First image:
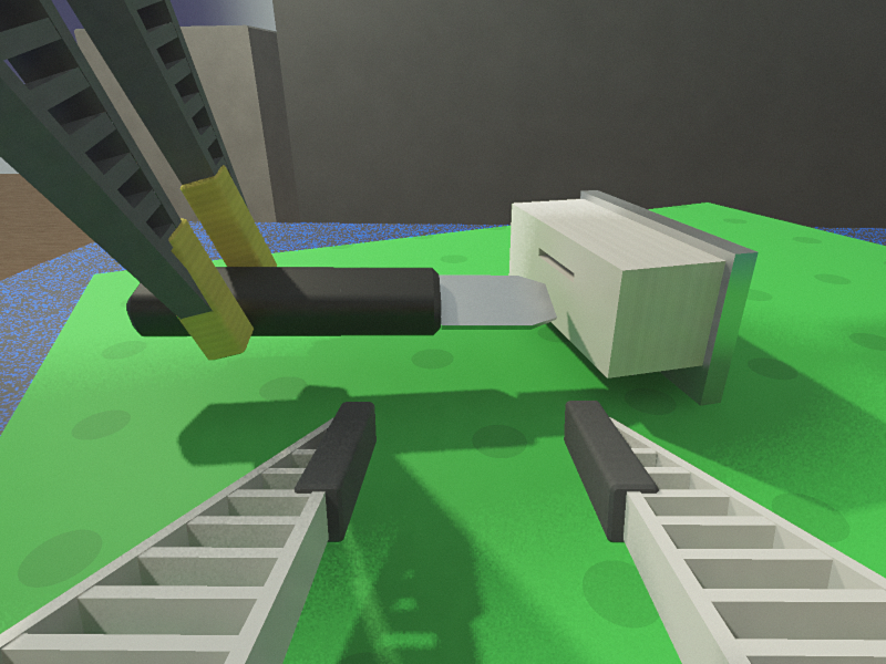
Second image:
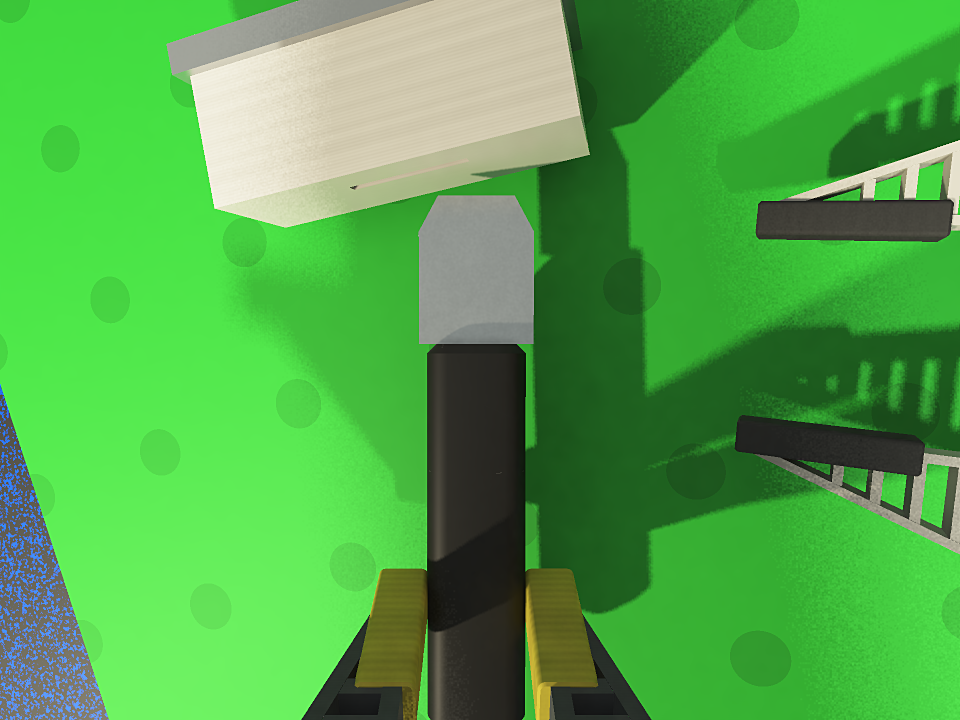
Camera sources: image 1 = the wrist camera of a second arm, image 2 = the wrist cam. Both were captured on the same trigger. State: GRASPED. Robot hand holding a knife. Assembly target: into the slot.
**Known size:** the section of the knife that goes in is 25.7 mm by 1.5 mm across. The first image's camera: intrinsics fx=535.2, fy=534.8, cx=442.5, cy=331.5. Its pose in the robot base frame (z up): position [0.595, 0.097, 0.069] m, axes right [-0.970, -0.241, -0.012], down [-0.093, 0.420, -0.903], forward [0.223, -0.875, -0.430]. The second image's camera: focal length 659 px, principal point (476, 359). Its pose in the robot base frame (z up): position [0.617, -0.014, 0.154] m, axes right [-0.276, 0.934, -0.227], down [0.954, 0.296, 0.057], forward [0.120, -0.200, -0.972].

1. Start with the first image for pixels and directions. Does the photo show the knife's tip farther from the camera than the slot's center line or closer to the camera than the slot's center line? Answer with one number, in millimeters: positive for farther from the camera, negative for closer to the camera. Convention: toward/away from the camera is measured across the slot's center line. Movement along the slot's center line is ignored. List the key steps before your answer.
The first image: tip at (550, 300), slot at (555, 263)
The second image: tip at (476, 196), slot at (408, 174)
Let g be the gap along the axis, d the offset away from the first image's camera, and s the offset downward in the first image
s ≈ 11.1 mm
In the first image it looks 2.0 mm out along the axis: 0.92 g + 0.4 d - 0.01 s = 2.0
In the second image it looks 14.0 mm across the axis (right is positive): -0.79 d + 0.62 s = 14.0
Solving: g = 6.2 mm, d = -9.0 mm
Final answer: -9.0
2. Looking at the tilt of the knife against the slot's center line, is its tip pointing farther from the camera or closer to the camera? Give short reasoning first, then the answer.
If it were straight, the knife would be seen about 67° from end-on
It's seen about 75° from end-on
Its rear end leans 75 - 67 = 8° farther from the camera, so its tip points closer to the camera
Final answer: Closer
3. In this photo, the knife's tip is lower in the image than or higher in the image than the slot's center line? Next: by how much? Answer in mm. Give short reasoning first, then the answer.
Tip at (550, 300), slot at (555, 263)
Gap along the axis ≈ 6.3 mm
Pushed straight in, it lands at (570, 298)
Its miss has a component of 36.2 px down in the image
Scale that way ≈ 3.26 px/mm
Offset = 36.2 / 3.26 = 11.1 mm
Final answer: 11.1 mm lower
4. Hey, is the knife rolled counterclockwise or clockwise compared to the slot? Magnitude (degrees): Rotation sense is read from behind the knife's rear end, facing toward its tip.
13° clockwise
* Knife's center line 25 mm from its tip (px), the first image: (467, 300)
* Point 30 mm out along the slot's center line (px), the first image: (462, 271)
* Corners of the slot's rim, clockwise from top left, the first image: (539, 247), (574, 273), (573, 282), (538, 255)
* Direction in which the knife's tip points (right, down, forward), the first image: [1.00, 0.00, 0.06]
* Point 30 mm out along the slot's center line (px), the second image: (433, 310)
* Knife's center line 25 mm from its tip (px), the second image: (476, 308)
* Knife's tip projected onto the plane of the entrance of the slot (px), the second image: (471, 168)
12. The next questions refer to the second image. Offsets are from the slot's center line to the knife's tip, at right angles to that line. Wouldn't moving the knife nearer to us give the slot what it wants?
Yes
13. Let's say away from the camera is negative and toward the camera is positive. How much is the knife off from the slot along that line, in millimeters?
-3.8 mm
